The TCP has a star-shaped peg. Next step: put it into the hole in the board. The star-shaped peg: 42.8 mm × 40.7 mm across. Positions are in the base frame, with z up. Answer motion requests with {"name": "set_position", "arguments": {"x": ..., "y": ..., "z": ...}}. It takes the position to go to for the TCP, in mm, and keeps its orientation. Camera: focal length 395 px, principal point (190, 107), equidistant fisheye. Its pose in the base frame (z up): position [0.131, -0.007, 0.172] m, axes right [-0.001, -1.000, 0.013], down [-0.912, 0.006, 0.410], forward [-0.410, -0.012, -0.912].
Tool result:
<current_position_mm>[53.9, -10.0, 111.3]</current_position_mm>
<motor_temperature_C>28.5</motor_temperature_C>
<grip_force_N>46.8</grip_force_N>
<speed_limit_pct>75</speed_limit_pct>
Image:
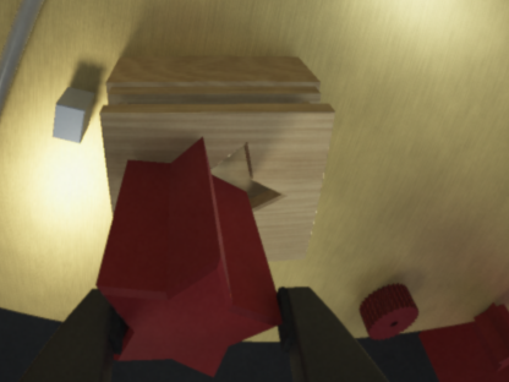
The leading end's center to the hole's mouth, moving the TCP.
{"name": "set_position", "arguments": {"x": 49.0, "y": -24.3, "z": 109.0}}
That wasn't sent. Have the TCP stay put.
{"name": "set_position", "arguments": {"x": 53.9, "y": -10.0, "z": 111.3}}
